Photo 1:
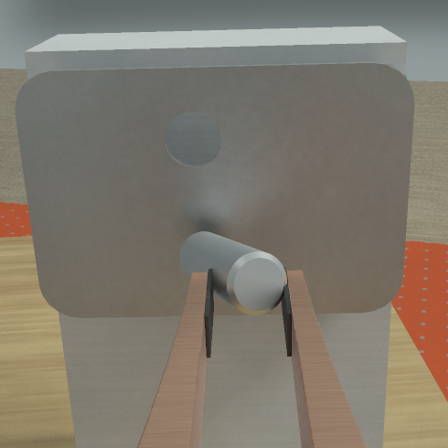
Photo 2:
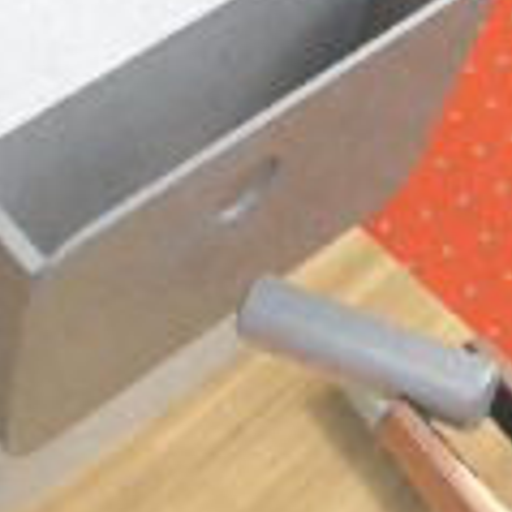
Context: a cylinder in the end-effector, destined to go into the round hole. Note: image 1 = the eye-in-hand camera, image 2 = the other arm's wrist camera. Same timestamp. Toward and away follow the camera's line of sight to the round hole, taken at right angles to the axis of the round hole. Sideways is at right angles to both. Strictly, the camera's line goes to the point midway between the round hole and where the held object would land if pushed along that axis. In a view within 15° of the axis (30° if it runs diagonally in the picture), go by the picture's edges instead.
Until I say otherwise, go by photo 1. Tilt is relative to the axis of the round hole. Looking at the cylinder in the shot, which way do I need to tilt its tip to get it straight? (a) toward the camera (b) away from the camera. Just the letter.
a
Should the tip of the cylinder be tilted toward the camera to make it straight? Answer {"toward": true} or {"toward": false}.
{"toward": true}
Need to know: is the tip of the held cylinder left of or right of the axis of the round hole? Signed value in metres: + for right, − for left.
0.007
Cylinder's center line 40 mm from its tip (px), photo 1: (255, 282)
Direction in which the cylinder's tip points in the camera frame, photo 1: [-0.30, -0.02, 0.95]
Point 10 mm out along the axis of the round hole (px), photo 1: (190, 152)
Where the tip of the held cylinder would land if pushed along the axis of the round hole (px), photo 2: (221, 276)
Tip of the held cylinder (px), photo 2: (249, 306)
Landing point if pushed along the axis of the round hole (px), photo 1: (203, 243)
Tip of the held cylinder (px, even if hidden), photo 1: (202, 255)
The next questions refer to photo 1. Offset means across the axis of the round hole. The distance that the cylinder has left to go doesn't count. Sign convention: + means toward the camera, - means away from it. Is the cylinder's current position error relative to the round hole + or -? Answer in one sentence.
The error is -.
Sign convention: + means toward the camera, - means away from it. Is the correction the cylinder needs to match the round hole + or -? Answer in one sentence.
The correction is +.
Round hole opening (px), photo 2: (245, 189)
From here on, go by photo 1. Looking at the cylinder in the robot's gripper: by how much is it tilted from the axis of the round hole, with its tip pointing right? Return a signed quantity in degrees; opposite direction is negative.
-14
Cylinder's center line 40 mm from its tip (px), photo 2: (474, 395)
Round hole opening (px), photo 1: (192, 139)
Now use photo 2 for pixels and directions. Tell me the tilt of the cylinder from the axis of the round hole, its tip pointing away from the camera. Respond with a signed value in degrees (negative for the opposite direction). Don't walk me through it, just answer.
7
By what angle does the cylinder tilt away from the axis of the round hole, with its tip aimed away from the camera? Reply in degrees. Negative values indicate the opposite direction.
7
